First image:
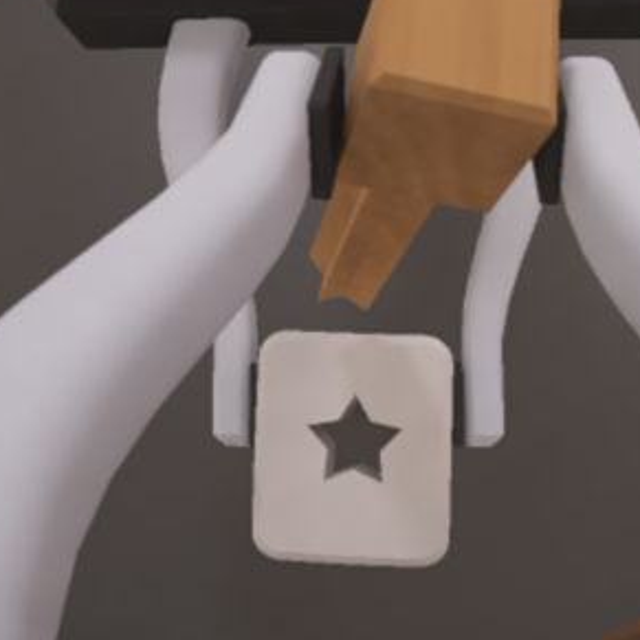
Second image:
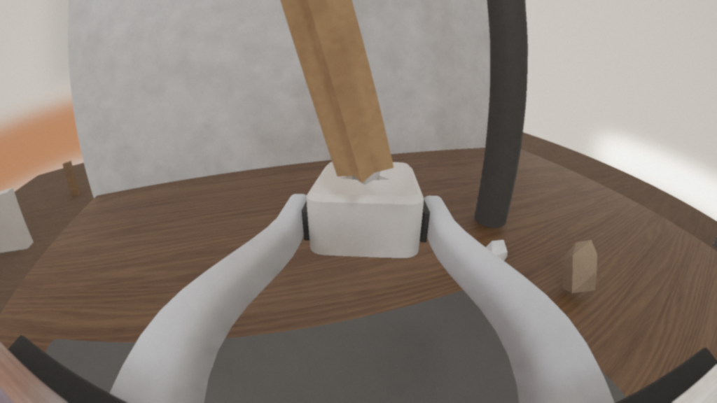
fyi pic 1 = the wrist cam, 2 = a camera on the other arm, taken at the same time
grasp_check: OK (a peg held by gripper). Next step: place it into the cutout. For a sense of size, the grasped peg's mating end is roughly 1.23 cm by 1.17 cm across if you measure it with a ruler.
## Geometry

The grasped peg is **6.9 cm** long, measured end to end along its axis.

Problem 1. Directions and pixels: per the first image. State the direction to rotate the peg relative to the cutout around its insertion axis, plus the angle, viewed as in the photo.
counterclockwise, 6.2°
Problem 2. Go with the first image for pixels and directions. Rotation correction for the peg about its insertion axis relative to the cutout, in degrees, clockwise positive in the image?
-6.2
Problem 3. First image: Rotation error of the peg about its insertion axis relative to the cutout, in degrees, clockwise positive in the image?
+6.2
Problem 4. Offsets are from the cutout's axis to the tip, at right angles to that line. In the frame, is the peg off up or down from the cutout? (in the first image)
up
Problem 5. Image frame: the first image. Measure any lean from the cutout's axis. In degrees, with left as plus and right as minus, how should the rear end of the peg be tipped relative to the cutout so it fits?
+14.1°
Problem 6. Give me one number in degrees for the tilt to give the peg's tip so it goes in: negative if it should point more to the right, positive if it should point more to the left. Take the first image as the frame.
-14.1°
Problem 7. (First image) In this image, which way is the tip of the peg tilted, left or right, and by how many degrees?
Left, 14.1 degrees
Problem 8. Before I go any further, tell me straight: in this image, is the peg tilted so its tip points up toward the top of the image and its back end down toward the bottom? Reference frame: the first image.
No
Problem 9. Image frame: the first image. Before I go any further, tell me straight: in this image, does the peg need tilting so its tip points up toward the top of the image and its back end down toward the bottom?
Yes
